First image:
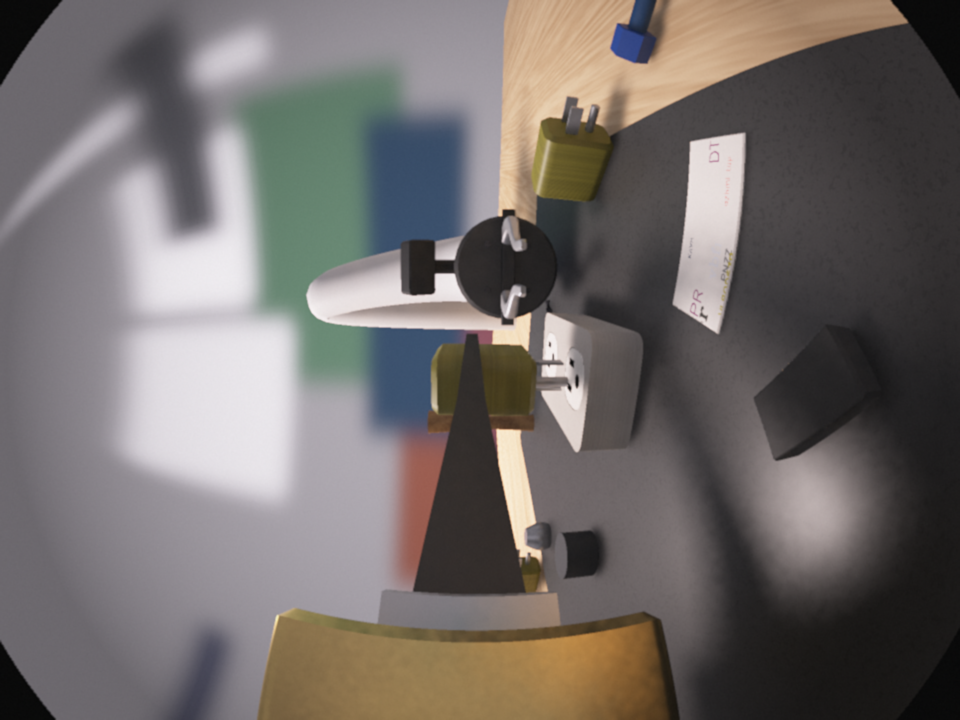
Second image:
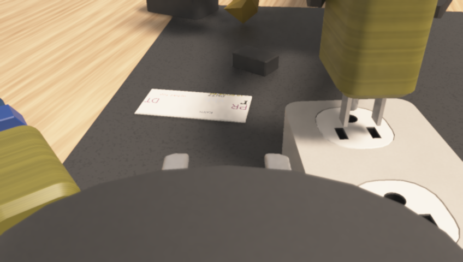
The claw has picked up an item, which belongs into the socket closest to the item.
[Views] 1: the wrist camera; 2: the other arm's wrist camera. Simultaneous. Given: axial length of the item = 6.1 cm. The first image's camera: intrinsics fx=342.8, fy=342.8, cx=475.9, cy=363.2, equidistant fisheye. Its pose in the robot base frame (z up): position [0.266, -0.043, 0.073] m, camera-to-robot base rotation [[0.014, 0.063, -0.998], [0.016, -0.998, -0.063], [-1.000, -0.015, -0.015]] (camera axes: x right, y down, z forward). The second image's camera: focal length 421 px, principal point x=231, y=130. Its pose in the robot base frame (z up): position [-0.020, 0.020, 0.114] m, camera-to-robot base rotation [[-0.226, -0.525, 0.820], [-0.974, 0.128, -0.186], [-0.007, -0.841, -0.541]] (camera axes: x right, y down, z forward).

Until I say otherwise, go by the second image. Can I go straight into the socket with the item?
Yes. It's lined up and straight, so guide it straight in.
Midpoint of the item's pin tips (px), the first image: x=564, y=378
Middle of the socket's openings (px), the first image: x=573, y=378
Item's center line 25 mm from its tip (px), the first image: x=512, y=377
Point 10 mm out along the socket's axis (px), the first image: x=553, y=378
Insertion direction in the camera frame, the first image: [1.00, 0.01, 0.01]
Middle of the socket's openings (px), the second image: x=353, y=126
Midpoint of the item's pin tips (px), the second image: x=355, y=115
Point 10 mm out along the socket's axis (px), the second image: x=357, y=104
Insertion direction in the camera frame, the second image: [0.01, 0.84, 0.54]
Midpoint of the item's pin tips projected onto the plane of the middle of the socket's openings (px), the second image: x=353, y=125
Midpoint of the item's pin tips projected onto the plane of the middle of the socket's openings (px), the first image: x=573, y=378
